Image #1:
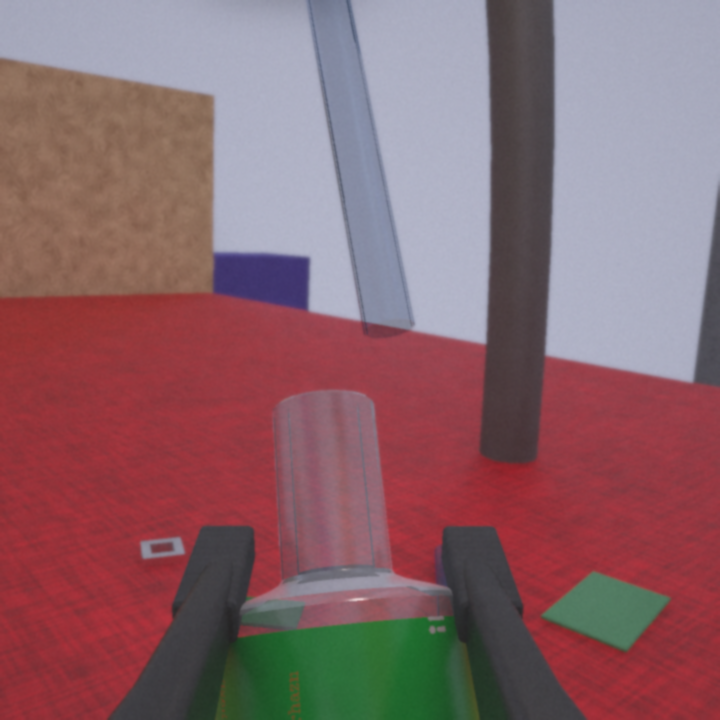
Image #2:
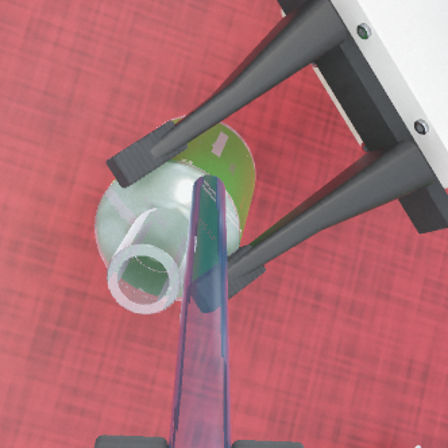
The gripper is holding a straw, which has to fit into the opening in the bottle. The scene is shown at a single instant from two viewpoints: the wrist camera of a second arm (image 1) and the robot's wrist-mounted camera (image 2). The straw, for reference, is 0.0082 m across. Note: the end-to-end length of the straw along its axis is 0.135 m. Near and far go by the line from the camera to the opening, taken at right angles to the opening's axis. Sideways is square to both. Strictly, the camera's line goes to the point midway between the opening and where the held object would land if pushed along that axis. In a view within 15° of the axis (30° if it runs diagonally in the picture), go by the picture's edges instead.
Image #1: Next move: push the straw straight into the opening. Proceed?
Not yet. Swing the straw's tail end 3° right and 5° away from the camera, pivoting on its tip. Shift the straw 12.6 mm left and 27.3 mm away from the camera. Then slide it straight in.
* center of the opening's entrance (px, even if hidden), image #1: (323, 407)
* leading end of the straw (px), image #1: (389, 328)
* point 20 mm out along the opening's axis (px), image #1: (315, 314)
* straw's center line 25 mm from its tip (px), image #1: (363, 190)
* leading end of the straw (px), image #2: (208, 191)
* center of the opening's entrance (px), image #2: (143, 280)
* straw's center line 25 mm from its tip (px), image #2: (207, 224)
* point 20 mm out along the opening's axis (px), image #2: (127, 311)
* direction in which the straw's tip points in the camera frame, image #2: [0.02, -0.31, 0.95]
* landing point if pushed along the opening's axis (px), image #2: (209, 188)
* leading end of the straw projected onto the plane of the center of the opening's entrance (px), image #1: (390, 341)
